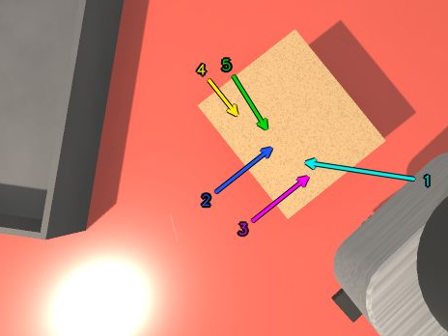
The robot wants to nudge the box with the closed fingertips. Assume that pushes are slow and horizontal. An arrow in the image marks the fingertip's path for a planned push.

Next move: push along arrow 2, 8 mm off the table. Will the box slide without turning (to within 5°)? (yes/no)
yes
